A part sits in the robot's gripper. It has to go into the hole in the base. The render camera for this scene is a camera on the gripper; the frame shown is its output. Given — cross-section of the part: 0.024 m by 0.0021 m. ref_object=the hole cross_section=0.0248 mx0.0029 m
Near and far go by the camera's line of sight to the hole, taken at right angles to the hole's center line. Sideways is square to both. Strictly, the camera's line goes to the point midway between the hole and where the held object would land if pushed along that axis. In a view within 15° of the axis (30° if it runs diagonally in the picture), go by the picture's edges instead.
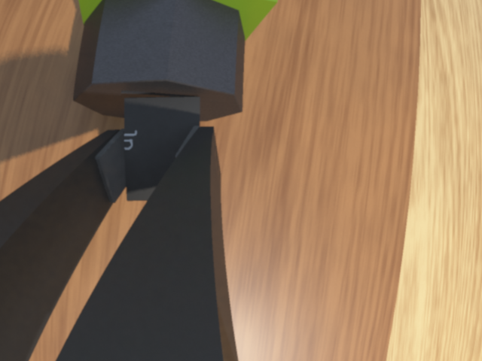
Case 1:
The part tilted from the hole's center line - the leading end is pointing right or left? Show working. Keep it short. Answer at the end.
Leading end at (162, 97)
20 mm back along its center line: (162, 161)
If it were straight, that would be at (158, 161)
The difference has a component of 3.9 px right
At about 3.18 px/mm, that's 3.9 / 3.18 = 1.2 mm
Its back end leans asin(1.2 / 20) = 3° that way, so its leading end points left
=> left
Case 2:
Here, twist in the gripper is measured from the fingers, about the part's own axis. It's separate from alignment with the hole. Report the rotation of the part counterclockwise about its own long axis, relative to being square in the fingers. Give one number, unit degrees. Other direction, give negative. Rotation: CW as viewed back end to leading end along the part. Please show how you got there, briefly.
Across its leading end, its midline runs from (125, 98) to (199, 96)
Square in the fingers, that would run from (128, 99) to (198, 95)
So it's rolled about 18° clockwise
=> -18
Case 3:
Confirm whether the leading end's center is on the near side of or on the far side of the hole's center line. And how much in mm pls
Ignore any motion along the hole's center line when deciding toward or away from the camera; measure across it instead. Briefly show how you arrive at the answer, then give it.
Leading end at (162, 97), hole at (159, 94)
Gap along the axis ≈ 1.3 mm
Pushed straight in, it lands at (162, 93)
Its miss has a component of 1.4 px to the near side
Scale that way ≈ 0.82 px/mm
Offset = 1.4 / 0.82 = 1.7 mm
=> near side, 1.7 mm
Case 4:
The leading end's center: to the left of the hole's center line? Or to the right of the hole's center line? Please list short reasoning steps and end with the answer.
Leading end at (162, 97), hole at (159, 94)
Gap along the axis ≈ 1.3 mm
Pushed straight in, it lands at (162, 93)
Its miss has a component of 2.9 px right
Scale that way ≈ 3.11 px/mm
Offset = 2.9 / 3.11 = 0.9 mm
=> right
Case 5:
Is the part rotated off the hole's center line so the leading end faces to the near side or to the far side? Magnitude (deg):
near side, 8 degrees
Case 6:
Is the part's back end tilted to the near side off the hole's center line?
no
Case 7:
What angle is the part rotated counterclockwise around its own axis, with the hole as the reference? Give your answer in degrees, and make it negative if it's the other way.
9
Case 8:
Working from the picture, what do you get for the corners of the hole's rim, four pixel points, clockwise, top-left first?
(121, 90), (198, 96), (196, 98), (121, 92)
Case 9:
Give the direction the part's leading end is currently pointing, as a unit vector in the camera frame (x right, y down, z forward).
[-0.01, -1.00, -0.04]
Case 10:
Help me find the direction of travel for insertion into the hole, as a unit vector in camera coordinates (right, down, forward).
[-0.01, -0.99, 0.11]
